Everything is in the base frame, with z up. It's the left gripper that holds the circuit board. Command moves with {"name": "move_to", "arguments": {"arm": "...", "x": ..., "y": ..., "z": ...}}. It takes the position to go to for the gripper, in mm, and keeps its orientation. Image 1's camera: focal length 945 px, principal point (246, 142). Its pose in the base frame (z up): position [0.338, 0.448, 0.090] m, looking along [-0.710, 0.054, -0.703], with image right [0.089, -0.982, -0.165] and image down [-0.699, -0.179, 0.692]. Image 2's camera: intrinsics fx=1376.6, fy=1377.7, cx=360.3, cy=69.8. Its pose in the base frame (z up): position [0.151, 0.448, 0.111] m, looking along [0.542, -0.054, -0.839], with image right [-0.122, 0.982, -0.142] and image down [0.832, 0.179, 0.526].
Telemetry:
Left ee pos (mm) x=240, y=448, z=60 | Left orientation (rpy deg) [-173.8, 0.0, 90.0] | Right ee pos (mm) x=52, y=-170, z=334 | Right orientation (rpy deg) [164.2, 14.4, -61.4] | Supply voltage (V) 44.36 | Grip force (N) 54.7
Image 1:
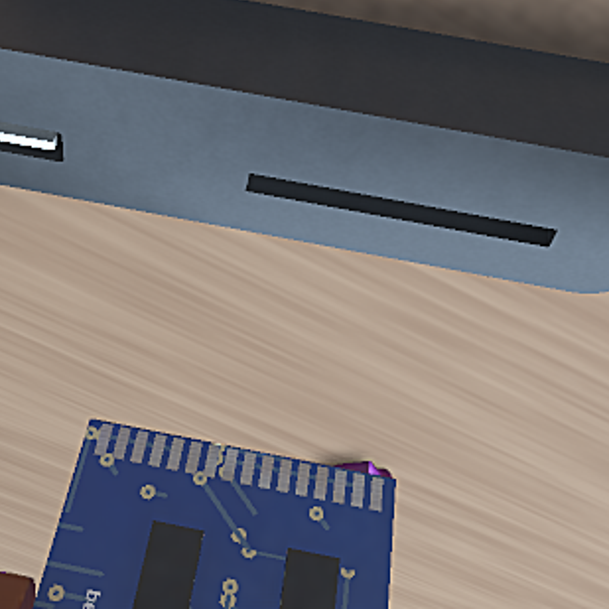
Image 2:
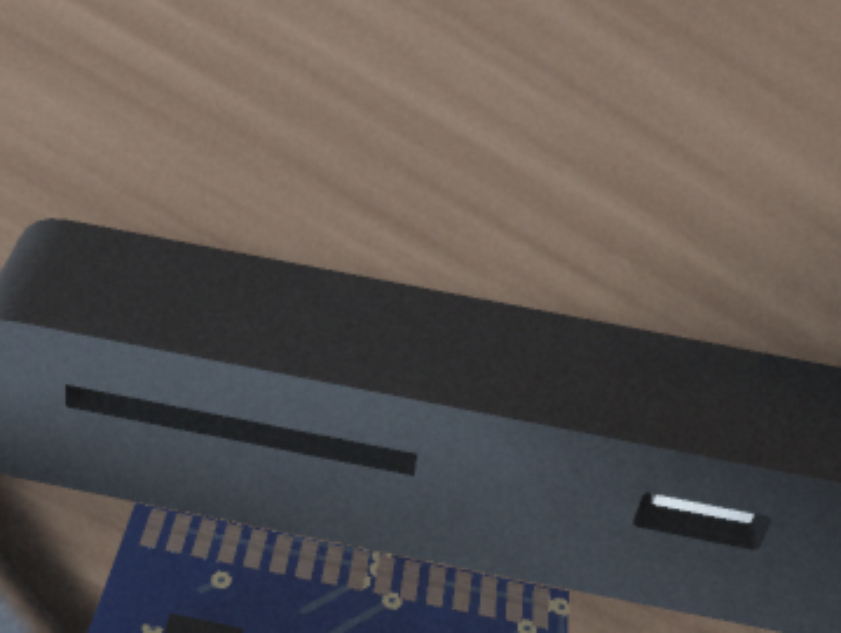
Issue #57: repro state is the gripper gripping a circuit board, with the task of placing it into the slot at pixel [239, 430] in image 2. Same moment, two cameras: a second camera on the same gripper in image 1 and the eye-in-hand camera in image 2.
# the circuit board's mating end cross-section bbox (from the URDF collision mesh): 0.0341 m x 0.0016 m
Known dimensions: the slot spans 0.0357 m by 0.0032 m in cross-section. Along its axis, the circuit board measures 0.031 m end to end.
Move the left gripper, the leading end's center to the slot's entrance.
{"name": "move_to", "arguments": {"arm": "left", "x": 256, "y": 435, "z": 35}}
